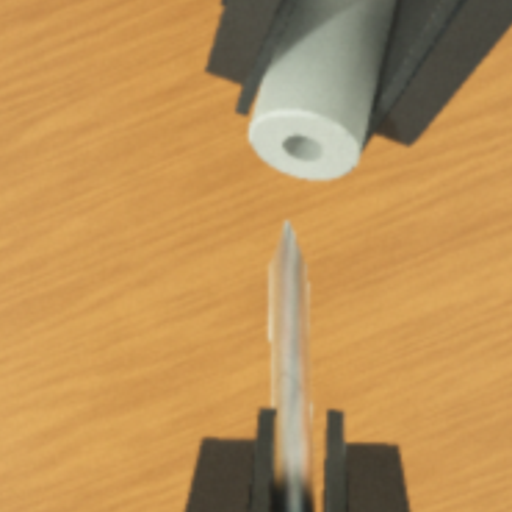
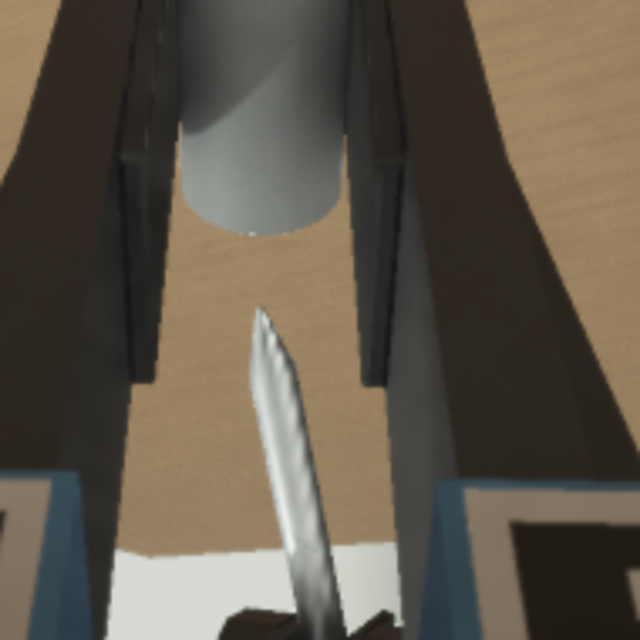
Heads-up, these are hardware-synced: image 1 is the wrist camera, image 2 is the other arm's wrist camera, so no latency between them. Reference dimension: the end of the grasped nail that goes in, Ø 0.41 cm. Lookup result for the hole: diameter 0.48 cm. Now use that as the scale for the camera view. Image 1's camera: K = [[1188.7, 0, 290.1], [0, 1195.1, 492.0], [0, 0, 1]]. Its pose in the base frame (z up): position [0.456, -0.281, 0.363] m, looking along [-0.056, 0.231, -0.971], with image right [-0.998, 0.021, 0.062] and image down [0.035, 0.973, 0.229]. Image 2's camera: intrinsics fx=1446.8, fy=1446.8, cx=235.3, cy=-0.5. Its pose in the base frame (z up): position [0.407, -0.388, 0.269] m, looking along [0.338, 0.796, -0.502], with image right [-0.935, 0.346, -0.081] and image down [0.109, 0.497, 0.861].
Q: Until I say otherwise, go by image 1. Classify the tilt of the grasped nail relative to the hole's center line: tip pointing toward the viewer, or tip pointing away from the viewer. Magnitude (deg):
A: 12° away

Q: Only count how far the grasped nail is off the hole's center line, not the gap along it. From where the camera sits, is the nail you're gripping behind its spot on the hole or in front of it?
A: In front

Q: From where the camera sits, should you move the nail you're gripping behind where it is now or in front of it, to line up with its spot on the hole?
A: Behind

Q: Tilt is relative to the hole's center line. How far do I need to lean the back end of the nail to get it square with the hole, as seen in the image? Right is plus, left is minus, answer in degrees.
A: -12°

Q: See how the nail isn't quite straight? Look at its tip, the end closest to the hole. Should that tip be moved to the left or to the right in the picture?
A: Right

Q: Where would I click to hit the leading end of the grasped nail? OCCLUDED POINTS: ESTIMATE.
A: [287, 222]

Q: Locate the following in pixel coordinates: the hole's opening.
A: [303, 148]

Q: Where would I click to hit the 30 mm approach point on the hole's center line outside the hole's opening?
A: [242, 390]

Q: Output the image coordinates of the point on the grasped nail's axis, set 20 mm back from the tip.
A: [291, 379]

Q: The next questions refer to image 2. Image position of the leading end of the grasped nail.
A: [259, 307]

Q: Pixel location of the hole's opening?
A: [261, 187]

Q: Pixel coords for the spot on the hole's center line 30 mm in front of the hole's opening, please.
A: [259, 449]

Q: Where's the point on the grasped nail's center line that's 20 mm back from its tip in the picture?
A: [299, 509]

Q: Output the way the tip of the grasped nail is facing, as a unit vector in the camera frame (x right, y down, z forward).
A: [-0.18, -0.94, -0.29]

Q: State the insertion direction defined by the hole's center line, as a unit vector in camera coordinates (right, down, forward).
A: [0.00, -0.86, -0.51]

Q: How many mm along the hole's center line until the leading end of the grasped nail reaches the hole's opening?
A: 10.8 mm

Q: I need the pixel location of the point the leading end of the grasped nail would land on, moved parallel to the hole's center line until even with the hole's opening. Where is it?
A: [260, 204]

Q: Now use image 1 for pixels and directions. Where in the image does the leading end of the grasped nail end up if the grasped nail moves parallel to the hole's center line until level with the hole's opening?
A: [308, 138]

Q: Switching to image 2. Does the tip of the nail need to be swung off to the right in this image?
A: Yes.

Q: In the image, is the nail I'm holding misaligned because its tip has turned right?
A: No
